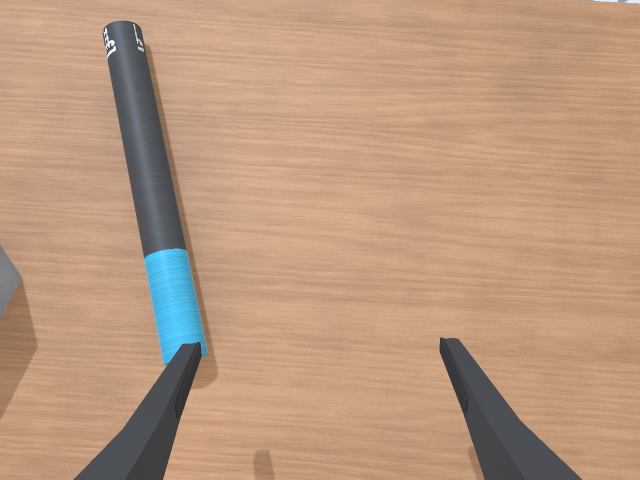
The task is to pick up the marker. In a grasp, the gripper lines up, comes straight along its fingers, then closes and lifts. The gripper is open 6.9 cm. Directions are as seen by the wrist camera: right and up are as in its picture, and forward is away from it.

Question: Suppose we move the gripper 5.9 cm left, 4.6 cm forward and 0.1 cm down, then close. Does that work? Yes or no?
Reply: Yes

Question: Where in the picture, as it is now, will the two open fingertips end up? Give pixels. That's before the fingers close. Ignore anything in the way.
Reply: [66, 328] and [254, 325]

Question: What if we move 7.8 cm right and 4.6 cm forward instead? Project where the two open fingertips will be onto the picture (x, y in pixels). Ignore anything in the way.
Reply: [438, 325] and [625, 322]
